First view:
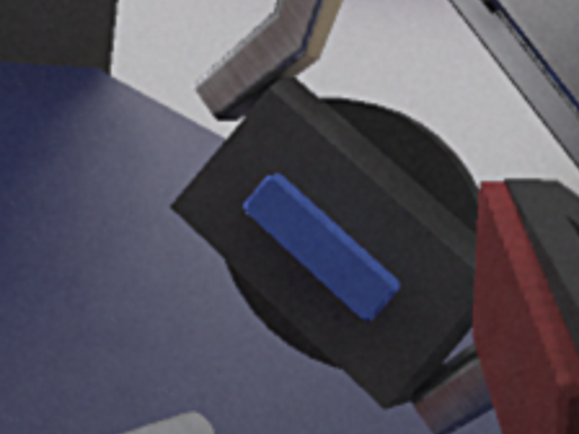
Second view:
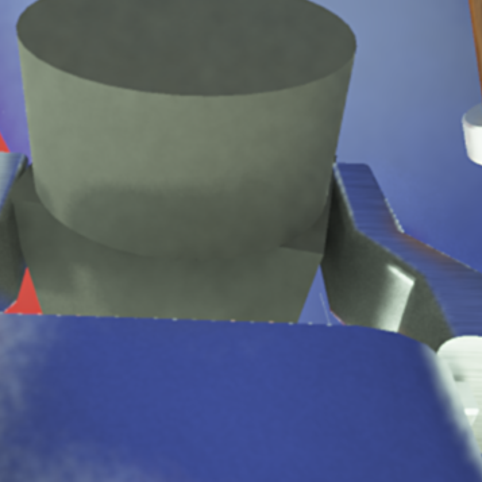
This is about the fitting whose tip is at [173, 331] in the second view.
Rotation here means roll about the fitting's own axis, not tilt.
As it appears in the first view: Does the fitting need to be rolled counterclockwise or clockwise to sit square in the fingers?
clockwise
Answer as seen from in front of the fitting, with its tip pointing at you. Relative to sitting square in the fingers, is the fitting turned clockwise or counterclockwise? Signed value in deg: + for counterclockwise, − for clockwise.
13.2
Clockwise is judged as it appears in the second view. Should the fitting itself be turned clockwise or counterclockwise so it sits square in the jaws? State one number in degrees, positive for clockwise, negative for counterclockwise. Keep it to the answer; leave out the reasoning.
-13.2
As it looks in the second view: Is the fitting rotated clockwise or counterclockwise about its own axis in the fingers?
clockwise
